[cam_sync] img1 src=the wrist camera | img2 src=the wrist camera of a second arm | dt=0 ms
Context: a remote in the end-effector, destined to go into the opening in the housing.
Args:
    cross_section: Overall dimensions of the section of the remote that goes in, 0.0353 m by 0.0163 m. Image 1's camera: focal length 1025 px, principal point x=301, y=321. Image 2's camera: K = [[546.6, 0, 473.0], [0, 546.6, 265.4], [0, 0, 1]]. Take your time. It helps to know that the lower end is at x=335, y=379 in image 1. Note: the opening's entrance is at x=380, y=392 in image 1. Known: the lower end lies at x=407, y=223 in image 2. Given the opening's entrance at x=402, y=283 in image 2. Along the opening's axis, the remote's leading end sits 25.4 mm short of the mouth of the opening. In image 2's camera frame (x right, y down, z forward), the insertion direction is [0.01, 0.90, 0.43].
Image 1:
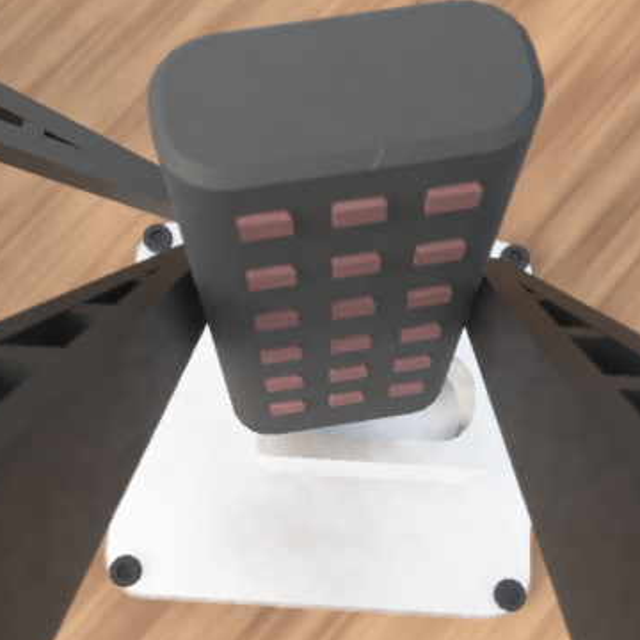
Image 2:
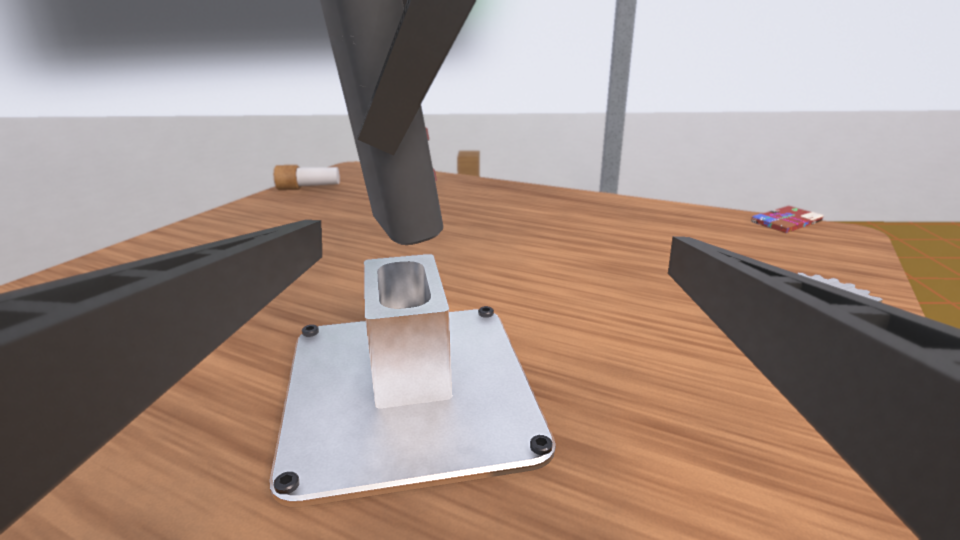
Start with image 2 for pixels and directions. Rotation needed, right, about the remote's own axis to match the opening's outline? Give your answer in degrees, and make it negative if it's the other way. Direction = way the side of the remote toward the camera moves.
-12
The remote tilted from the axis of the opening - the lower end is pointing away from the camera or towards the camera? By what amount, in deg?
2° away
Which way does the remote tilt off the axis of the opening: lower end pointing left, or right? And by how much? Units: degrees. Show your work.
Lower end at x=407, y=223
50 mm back along its center line: x=371, y=58
If it were straight, that would be at x=395, y=55
The difference has a component of 23.9 px left
At about 3.66 px/mm, that's 23.9 / 3.66 = 6.5 mm
Its top leans asin(6.5 / 50) = 7° that way, so its lower end points right
Answer: 7° right
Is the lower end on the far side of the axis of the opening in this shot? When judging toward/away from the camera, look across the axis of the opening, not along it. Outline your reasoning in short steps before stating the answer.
Lower end at x=407, y=223, opening at x=402, y=283
Gap along the axis ≈ 25.4 mm
Pushed straight in, it lands at x=412, y=294
Its miss has a component of 12.1 px towards the camera
Scale that way ≈ 1.34 px/mm
Offset = 12.1 / 1.34 = 9.0 mm
Answer: no
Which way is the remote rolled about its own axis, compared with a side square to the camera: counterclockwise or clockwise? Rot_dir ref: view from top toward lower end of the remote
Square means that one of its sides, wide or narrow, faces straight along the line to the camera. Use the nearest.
counterclockwise
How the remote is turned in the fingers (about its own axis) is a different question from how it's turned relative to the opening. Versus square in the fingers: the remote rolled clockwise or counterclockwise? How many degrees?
12° counterclockwise
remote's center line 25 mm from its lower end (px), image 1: x=337, y=326
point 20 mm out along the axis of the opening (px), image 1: x=388, y=373
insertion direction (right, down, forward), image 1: [0.00, 0.23, 0.97]
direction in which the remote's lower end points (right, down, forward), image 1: [0.02, 0.36, 0.93]
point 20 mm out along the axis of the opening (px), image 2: x=398, y=229
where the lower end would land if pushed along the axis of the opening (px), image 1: x=331, y=402
